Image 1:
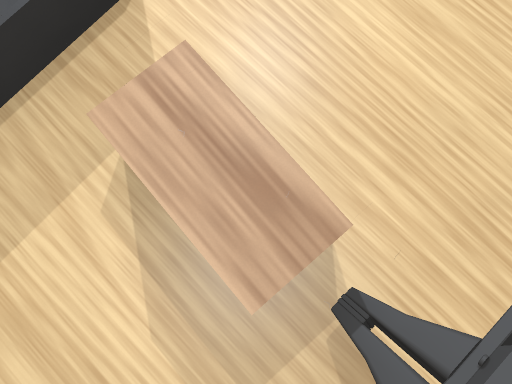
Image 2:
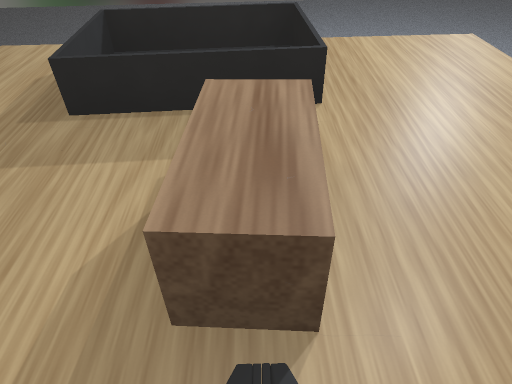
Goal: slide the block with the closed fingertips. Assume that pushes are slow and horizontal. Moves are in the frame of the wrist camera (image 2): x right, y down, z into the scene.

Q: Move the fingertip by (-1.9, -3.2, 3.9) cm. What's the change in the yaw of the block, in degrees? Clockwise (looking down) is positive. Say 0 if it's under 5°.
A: 9

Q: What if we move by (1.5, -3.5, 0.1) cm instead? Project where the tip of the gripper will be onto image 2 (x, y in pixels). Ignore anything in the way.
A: (313, 265)

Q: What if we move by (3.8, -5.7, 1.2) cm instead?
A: (376, 192)
